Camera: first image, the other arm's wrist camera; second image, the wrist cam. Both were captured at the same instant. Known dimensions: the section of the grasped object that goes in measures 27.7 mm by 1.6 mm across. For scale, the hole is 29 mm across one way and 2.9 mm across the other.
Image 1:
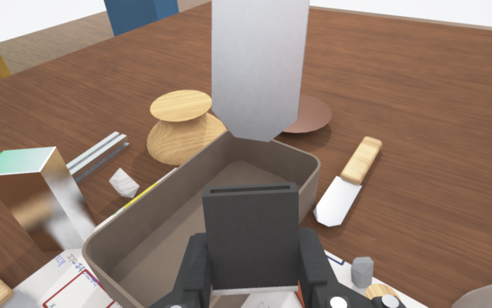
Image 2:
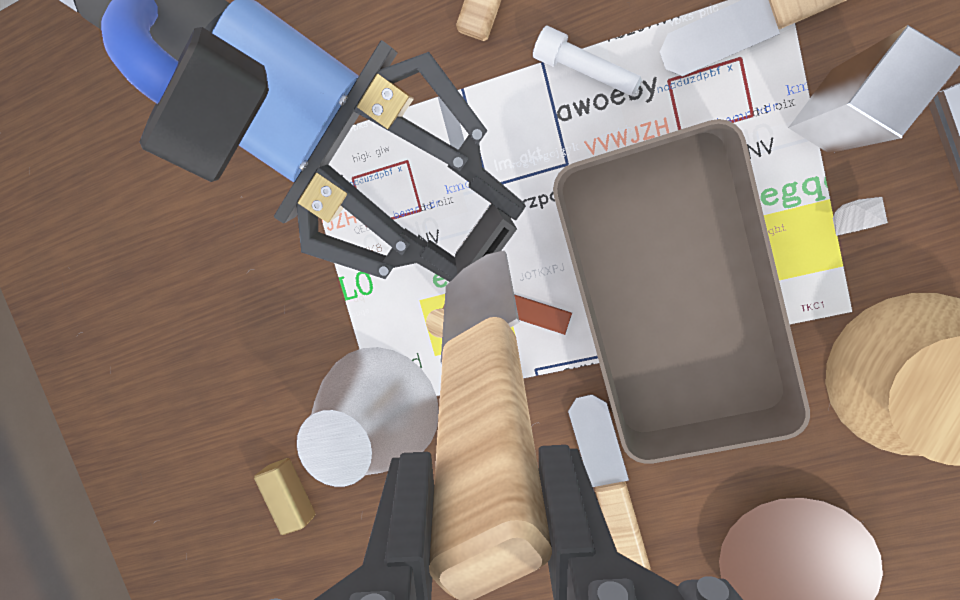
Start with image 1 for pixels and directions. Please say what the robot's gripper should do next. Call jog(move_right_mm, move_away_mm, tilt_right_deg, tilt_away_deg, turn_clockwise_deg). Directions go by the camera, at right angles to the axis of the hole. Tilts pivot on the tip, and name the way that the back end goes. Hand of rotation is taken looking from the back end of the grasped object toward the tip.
jog(-1.5, 7.4, -5, 0, -21)
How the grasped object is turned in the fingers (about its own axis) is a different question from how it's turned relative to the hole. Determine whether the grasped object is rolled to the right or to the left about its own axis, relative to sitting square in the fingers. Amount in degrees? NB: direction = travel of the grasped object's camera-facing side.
right, 30°
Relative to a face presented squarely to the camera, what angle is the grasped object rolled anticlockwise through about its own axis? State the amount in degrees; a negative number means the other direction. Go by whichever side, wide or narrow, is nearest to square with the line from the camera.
-19
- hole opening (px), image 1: (250, 189)
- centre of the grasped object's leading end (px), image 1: (251, 139)
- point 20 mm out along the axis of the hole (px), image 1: (247, 136)
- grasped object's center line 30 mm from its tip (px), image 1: (256, 37)
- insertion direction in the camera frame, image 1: [0.05, 0.94, 0.34]
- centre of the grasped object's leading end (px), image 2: (475, 262)
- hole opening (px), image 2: (487, 255)
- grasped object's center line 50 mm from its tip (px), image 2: (478, 317)
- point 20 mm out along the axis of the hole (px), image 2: (491, 268)
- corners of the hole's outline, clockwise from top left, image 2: (504, 226), (509, 230), (471, 282), (465, 279)
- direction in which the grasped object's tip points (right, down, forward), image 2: [-0.02, -0.42, 0.91]
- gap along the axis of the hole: 21.1 mm
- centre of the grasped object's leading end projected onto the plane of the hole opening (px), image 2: (472, 248)
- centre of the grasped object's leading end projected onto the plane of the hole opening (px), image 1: (254, 198)
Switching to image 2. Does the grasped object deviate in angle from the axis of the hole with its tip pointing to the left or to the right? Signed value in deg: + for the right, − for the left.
4
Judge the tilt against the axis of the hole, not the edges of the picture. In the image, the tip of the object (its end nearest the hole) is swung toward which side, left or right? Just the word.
right
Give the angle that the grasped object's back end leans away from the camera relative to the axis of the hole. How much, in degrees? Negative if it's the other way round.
3
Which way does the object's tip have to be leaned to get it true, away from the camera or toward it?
Away
